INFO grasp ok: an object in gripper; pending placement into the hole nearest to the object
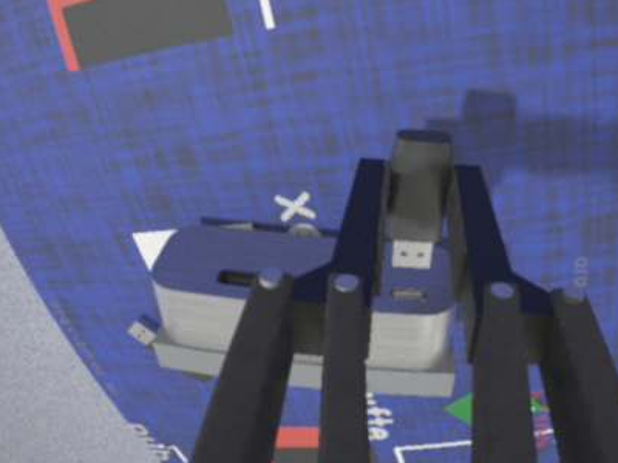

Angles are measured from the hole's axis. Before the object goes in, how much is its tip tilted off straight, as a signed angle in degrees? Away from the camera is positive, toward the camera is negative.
+3°
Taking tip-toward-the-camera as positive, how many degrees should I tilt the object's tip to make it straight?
3 degrees
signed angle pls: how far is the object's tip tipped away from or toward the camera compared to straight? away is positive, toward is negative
+3°
